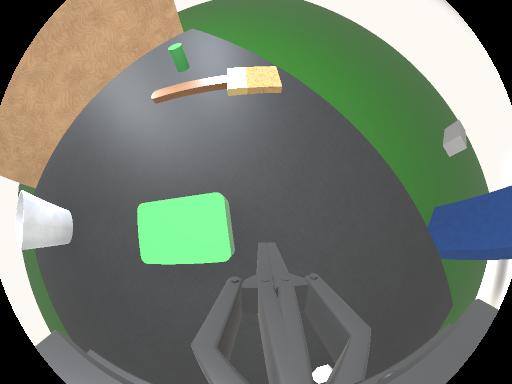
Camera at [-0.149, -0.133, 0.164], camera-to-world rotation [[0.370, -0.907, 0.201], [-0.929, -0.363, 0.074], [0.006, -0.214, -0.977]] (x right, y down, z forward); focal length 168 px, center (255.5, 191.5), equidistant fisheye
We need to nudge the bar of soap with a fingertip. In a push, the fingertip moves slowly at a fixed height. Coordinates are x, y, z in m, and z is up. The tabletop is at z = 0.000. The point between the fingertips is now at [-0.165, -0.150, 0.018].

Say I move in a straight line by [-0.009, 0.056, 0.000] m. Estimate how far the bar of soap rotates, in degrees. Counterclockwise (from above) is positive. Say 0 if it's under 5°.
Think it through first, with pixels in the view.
The push goes from [266, 252] to [204, 236].
In the view, it goes mostly left.
The center of mass is at [183, 231].
The push's line passes through the center of mass.
Pushing left, through the center of mass, slides it with almost no turn.
Answer: 0

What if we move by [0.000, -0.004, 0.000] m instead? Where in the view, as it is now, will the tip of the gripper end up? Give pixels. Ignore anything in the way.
[270, 253]
